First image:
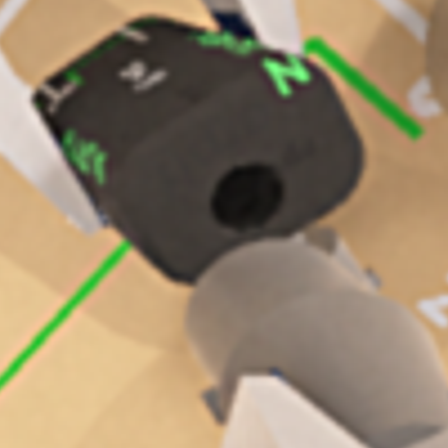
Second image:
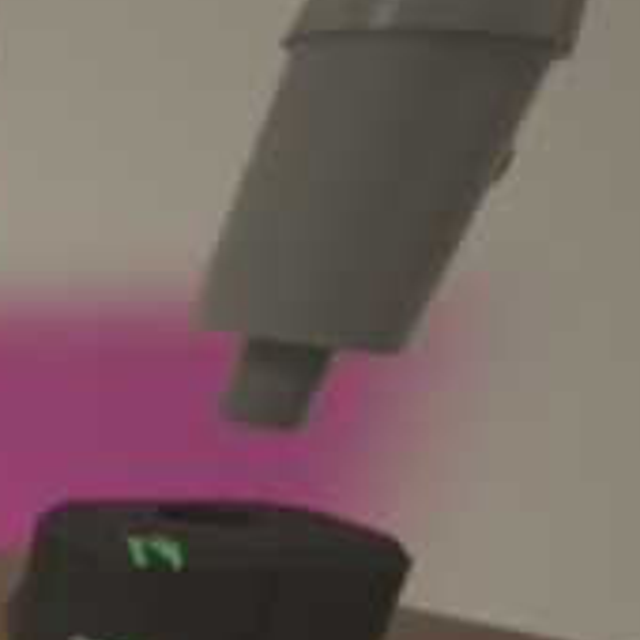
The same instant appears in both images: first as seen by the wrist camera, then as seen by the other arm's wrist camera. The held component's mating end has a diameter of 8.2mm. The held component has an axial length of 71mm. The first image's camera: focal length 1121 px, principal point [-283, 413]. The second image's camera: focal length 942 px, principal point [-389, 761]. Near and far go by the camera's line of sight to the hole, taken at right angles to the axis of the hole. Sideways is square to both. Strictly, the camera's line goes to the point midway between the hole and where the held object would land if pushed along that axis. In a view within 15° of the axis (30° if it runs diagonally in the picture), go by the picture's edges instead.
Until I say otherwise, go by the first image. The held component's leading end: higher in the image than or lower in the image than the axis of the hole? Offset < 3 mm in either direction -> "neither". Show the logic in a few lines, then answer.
Tip at [249, 294], hole at [248, 198]
Gap along the axis ≈ 7.7 mm
Pushed straight in, it lands at [226, 276]
Its miss has a component of 78.6 px down in the image
Scale that way ≈ 7.6 px/mm
Offset = 78.6 / 7.6 = 10.3 mm
So: lower

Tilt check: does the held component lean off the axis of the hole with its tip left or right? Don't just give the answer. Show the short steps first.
Tip at [249, 294]
30 mm back along its center line: [326, 385]
If it were straight, that would be at [365, 389]
The difference has a component of 38.1 px left
At about 9.97 px/mm, that's 38.1 / 9.97 = 3.8 mm
Its back end leans asin(3.8 / 30) = 7° that way, so its tip points right
So: right
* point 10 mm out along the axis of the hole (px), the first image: [280, 219]
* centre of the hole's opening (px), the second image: [206, 514]
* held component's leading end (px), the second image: [253, 421]
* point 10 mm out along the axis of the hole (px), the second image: [238, 406]
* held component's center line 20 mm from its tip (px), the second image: [355, 192]
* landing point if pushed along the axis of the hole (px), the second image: [230, 498]

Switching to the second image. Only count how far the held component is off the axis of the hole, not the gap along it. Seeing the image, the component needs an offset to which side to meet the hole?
The left

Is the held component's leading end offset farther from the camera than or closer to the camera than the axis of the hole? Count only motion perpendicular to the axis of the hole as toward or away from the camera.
farther

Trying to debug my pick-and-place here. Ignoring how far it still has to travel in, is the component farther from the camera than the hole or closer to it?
Farther
